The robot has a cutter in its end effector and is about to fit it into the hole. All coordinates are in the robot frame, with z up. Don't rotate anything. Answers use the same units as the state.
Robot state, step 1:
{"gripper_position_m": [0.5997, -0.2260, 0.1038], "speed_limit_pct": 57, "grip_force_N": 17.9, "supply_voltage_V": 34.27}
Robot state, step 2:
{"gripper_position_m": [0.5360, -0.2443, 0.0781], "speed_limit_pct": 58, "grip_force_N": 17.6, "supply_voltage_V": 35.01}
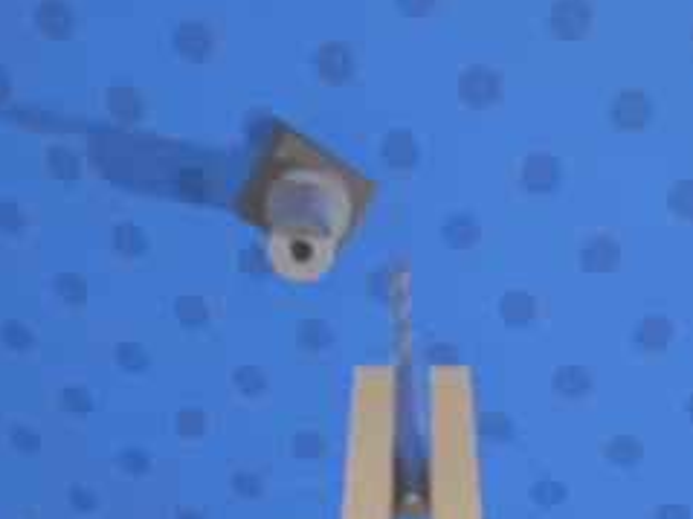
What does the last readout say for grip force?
17.6 N
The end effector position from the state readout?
[0.5360, -0.2443, 0.0781]
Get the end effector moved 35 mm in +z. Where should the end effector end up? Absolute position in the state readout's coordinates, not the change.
[0.5360, -0.2443, 0.1131]
